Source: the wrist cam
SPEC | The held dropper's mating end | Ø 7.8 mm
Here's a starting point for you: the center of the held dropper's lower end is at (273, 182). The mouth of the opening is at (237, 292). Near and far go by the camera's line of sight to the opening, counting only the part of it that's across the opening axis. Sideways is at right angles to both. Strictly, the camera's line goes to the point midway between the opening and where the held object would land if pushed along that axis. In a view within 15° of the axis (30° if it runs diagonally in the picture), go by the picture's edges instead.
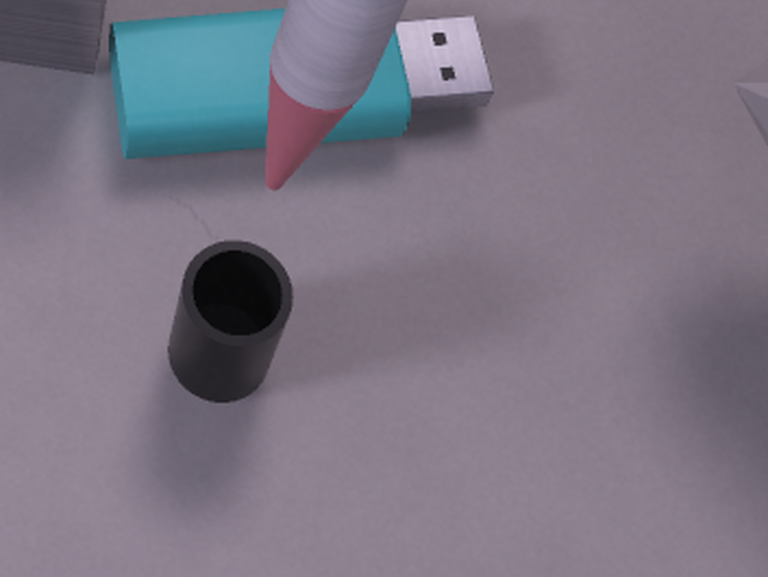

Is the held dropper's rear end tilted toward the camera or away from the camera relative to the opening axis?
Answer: away
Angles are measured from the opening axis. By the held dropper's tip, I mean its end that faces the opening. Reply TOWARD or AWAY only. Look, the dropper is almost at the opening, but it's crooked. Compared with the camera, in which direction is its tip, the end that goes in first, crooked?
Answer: TOWARD
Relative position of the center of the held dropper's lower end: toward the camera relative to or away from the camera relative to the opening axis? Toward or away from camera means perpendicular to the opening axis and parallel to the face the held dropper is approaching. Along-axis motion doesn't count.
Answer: toward
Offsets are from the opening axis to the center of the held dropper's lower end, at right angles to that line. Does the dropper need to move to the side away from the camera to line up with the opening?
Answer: Yes
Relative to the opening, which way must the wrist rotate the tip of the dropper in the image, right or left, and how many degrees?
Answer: Right, 2 degrees
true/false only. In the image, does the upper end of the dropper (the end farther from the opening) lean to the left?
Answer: false
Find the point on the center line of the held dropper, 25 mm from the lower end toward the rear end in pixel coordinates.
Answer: (335, 28)
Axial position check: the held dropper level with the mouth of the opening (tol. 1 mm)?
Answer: no
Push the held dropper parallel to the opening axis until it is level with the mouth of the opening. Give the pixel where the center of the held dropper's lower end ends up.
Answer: (211, 380)
